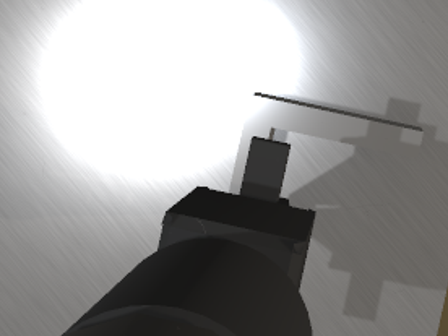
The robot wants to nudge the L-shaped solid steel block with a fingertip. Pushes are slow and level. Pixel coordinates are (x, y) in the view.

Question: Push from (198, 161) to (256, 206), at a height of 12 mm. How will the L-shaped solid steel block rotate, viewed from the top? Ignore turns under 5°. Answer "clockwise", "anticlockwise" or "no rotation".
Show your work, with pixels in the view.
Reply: In the view, it goes mostly right.
The center of mass is at (303, 142).
The push's line passes below the center of mass.
Pushing right, below the center of mass, turns it counterclockwise.
Answer: anticlockwise
